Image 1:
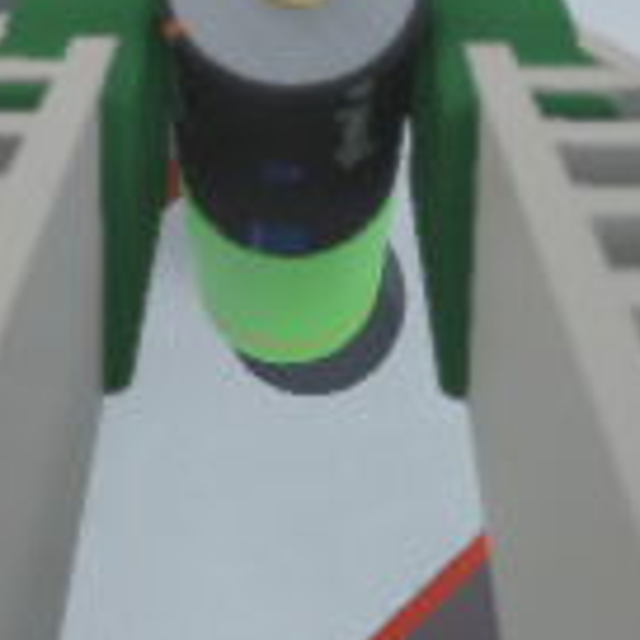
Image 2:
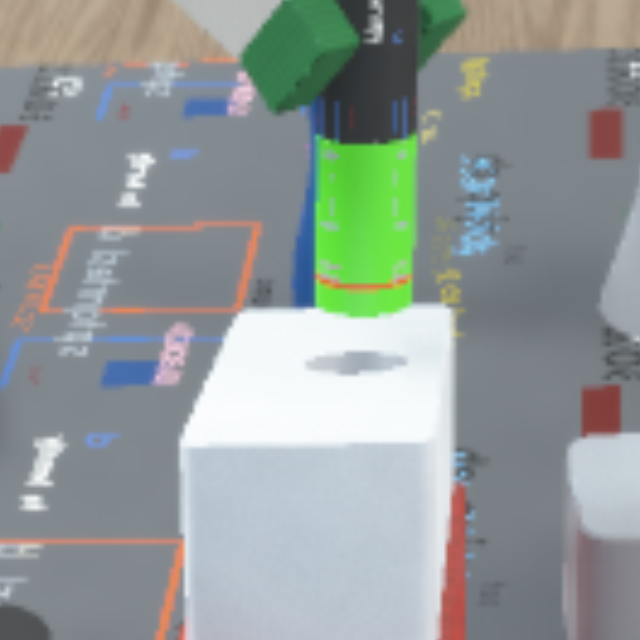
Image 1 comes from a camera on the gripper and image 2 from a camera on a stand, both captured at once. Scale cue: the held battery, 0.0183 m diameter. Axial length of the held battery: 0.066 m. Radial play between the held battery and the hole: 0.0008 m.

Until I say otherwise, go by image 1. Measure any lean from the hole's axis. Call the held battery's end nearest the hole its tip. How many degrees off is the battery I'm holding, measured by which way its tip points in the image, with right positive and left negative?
-3.9°
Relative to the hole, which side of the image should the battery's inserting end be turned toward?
Right
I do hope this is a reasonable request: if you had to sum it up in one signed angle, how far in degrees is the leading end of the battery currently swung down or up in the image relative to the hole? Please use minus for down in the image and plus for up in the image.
-5.9°
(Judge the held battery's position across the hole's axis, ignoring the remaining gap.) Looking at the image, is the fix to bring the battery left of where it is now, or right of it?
The fix is to bring it right.
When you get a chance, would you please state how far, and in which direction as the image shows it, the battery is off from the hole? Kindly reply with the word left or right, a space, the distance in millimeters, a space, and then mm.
left 1.9 mm
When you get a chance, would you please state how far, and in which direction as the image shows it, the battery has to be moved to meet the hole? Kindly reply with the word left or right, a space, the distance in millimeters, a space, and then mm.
right 1.9 mm
